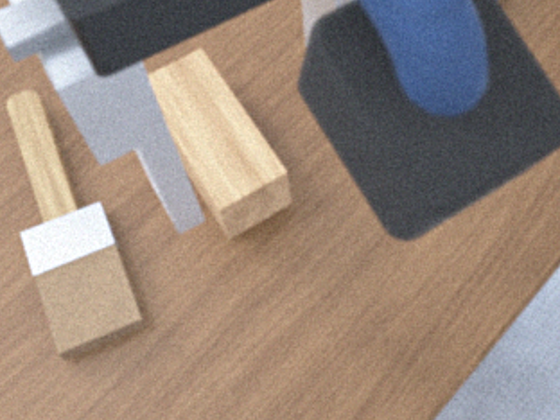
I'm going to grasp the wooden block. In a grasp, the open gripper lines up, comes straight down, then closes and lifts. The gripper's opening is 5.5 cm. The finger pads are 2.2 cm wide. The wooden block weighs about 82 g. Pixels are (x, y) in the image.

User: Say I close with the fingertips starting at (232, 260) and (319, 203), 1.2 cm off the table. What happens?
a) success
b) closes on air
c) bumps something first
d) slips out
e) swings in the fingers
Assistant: b
